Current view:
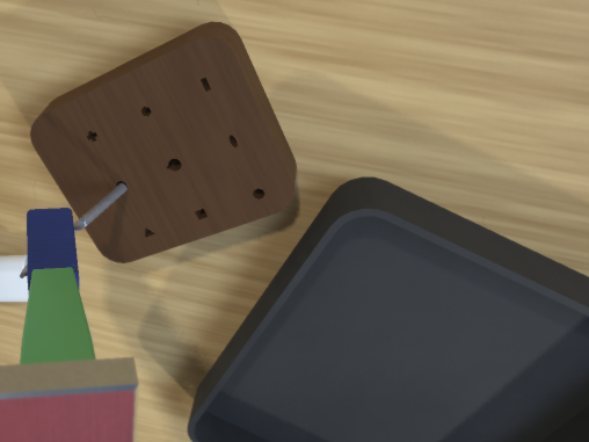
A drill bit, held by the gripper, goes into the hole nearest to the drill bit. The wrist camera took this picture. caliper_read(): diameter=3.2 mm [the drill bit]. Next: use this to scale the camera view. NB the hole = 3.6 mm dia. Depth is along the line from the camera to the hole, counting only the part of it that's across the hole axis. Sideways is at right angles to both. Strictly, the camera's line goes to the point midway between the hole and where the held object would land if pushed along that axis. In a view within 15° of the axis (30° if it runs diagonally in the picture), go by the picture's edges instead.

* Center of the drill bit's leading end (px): (123, 186)
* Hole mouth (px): (121, 186)
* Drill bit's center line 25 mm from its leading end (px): (79, 225)
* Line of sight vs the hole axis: 32°
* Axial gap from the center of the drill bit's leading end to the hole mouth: 0.6 mm
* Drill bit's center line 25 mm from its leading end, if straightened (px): (102, 226)
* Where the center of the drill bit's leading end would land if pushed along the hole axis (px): (123, 186)
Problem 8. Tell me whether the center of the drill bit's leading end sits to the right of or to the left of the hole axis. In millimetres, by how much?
0.7 mm right
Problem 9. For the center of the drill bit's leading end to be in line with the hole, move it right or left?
Left
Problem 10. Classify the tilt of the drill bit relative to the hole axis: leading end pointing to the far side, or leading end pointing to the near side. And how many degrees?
13° to the near side
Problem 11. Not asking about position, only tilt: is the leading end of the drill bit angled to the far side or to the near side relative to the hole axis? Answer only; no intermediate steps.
Near side
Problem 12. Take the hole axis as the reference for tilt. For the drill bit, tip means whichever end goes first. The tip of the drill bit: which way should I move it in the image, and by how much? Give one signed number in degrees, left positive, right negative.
15°
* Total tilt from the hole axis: 20°
